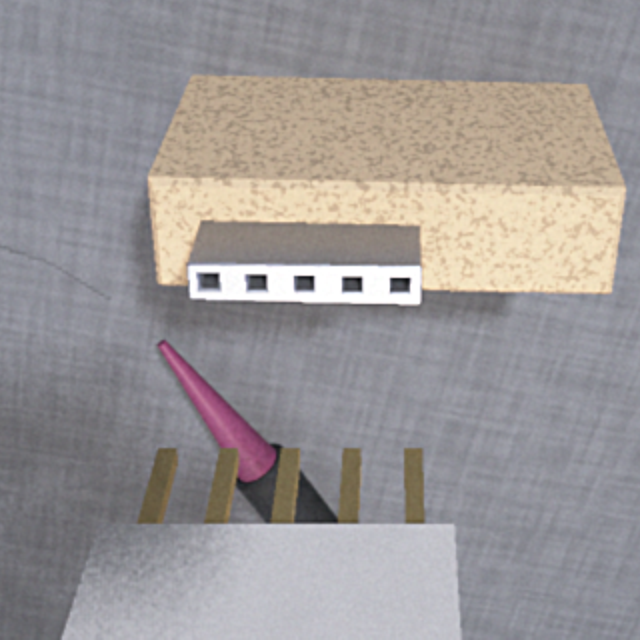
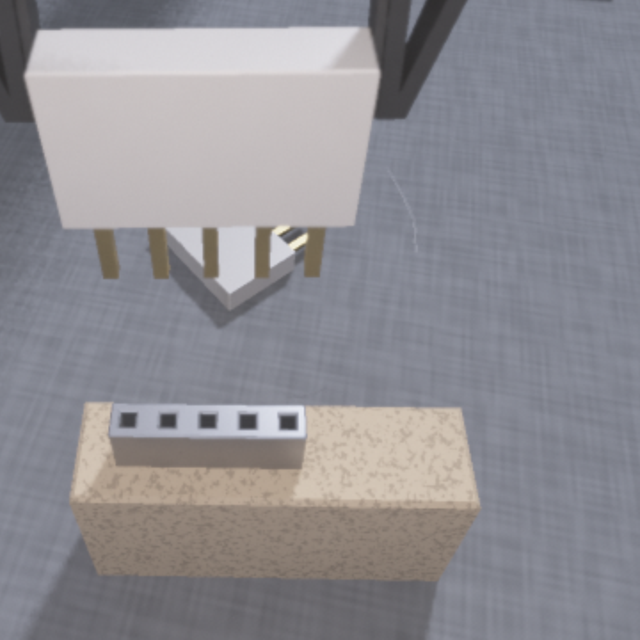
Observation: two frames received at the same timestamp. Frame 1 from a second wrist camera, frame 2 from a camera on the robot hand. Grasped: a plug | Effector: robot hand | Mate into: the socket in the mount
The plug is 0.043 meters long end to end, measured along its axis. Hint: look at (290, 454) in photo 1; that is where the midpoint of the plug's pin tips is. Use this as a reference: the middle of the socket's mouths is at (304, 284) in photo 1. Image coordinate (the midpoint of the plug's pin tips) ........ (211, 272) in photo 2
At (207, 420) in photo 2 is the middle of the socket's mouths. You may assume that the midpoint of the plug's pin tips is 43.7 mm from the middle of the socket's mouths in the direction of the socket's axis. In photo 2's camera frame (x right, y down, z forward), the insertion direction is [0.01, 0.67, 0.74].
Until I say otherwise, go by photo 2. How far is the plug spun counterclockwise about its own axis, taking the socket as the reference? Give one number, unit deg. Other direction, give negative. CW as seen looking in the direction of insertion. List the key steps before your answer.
Across its leading end, its midline runs from (104, 273) to (319, 271)
Matched to the socket, that would run from (104, 271) to (319, 273)
So it's rolled about 1° counterclockwise
Final answer: 1
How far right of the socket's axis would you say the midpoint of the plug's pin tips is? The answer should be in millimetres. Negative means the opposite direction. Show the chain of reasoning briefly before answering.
Leading end at (211, 272), socket at (207, 420)
Gap along the axis ≈ 43.7 mm
Pushed straight in, it lands at (216, 406)
Its miss has a component of 9.6 px right
Scale that way ≈ 4.99 px/mm
Offset = 9.6 / 4.99 = 1.9 mm
Final answer: 1.9
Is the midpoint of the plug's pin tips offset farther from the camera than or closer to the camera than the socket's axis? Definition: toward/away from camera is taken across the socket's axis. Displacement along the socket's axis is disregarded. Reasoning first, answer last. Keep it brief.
Photo 2: leading end at (211, 272), socket at (207, 420)
Photo 1: leading end at (290, 454), socket at (304, 284)
Let g be the gap along the axis, d the offset away from photo 2's camera, and s the offset to the right in photo 2
s ≈ 1.9 mm
In photo 2 it looks 22.8 mm out along the axis: 0.46 g + 0.89 d - 0.01 s = 22.8
In photo 1 it looks 22.1 mm out along the axis: 0.57 g - 0.81 d - 0.17 s = 22.1
Solving: g = 43.7 mm, d = 3.1 mm
Final answer: farther
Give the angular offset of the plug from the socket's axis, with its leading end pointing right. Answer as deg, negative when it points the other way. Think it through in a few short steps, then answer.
Leading end at (211, 272)
30 mm back along its center line: (206, 131)
If it were straight, that would be at (206, 131)
The difference has a component of 0.0 px left
At about 7.6 px/mm, that's 0.0 / 7.6 = 0.0 mm
Its rear end leans asin(0.0 / 30) = 0° that way
Final answer: 0
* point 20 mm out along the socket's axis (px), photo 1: (294, 359)
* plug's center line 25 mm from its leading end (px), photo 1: (270, 615)
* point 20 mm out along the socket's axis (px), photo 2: (204, 367)
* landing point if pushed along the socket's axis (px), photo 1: (314, 269)
